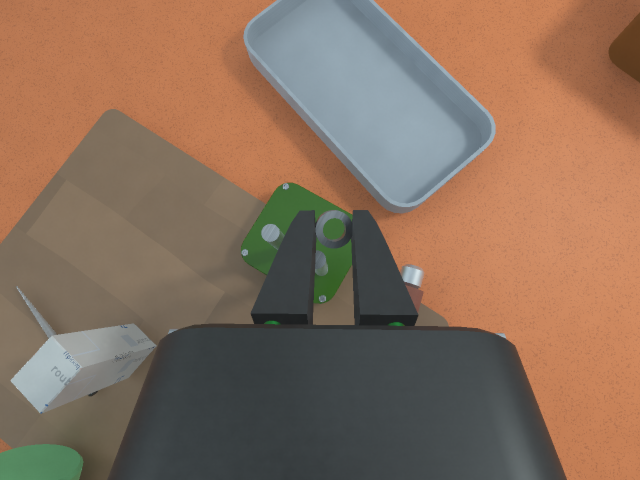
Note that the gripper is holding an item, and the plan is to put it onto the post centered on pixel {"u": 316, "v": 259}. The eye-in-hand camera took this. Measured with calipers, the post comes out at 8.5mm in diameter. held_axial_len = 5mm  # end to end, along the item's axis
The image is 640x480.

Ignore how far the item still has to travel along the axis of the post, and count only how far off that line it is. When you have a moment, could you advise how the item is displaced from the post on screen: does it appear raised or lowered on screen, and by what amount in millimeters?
Raised, 12 mm
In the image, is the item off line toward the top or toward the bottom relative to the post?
Toward the top
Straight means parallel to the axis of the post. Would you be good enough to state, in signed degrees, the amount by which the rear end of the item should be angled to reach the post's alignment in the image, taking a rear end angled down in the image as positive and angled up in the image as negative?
-19°
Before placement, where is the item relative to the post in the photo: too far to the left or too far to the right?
It's too far to the right.
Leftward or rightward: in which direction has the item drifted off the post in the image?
Rightward
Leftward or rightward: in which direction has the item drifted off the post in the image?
Rightward
